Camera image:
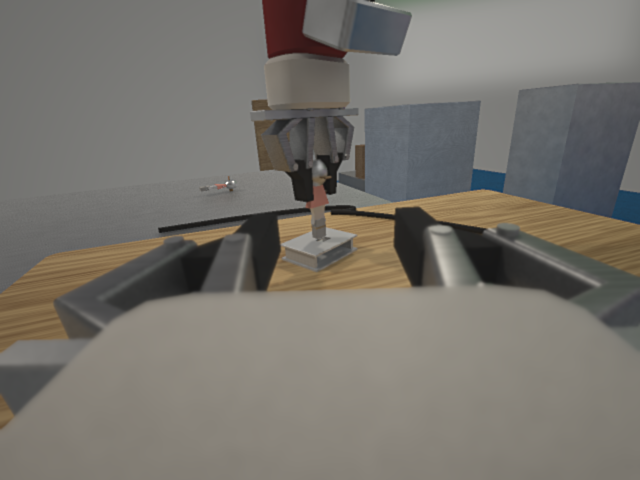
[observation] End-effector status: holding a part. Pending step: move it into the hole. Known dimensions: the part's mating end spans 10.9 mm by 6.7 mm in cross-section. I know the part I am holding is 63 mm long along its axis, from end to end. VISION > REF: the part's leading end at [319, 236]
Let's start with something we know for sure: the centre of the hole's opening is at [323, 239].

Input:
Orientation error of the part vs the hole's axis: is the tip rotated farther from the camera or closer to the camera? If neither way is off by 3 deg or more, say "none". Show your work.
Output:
If it were straight, the part would be seen about 69° from end-on
It's seen about 69° from end-on
Its top leans 69 - 69 = 0°
Answer: none
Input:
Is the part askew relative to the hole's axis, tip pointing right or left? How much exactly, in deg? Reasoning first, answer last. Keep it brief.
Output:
Tip at [319, 236]
50 mm back along its center line: [315, 177]
If it were straight, that would be at [315, 177]
The difference has a component of 0.0 px right
At about 1.27 px/mm, that's 0.0 / 1.27 = 0.0 mm
Its top leans asin(0.0 / 50) = 0° that way
Answer: 0 deg
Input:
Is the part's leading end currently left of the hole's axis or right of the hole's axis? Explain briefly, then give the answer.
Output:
Tip at [319, 236], hole at [323, 239]
Gap along the axis ≈ 2.8 mm
Pushed straight in, it lands at [319, 239]
Its miss has a component of 3.8 px left
Scale that way ≈ 1.18 px/mm
Offset = 3.8 / 1.18 = 3.2 mm
Answer: left
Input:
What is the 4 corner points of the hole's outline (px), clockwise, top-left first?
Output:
[315, 240], [324, 236], [331, 238], [322, 242]
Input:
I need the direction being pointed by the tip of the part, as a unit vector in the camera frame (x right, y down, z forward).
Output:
[0.06, 0.93, 0.36]
